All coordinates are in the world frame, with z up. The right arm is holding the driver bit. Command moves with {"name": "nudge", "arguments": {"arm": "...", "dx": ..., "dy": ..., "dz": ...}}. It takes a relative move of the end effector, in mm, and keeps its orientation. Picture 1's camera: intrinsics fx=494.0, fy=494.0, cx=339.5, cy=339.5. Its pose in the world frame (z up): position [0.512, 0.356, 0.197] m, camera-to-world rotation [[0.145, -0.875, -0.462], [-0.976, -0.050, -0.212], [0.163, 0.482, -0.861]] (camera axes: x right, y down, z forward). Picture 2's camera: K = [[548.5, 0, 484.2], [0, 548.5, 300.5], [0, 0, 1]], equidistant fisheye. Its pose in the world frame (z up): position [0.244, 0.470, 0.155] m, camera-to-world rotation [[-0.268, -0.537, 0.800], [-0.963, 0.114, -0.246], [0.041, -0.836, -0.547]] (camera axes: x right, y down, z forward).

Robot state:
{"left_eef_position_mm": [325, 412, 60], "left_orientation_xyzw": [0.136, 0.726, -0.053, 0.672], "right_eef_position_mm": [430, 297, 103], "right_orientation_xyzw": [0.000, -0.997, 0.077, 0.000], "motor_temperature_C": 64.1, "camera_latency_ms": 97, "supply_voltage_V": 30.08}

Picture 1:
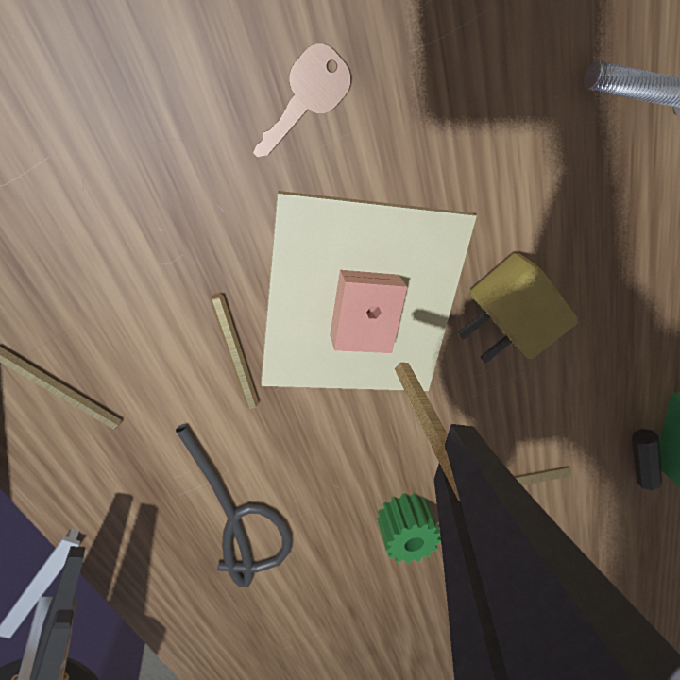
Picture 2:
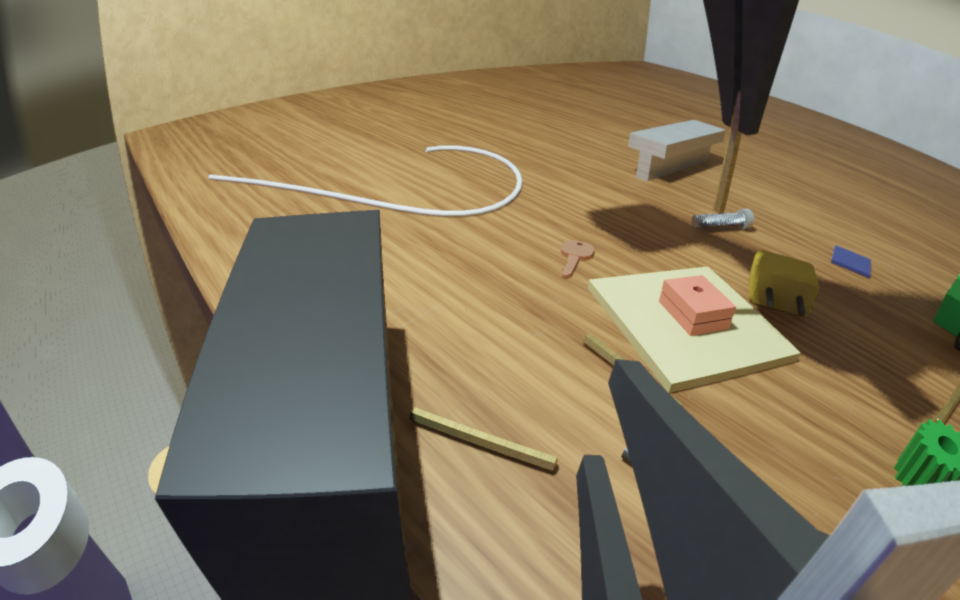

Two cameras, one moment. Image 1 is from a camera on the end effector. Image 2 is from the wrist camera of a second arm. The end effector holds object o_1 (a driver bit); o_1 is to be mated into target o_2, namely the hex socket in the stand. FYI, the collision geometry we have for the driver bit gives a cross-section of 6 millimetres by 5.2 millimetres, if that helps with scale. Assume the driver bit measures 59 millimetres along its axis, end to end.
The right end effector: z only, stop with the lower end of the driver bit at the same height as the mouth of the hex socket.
{"name": "nudge", "arguments": {"arm": "right", "dx": 0, "dy": 0, "dz": -43}}
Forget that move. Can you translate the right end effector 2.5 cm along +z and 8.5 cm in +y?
{"name": "nudge", "arguments": {"arm": "right", "dx": 0, "dy": 85, "dz": 25}}
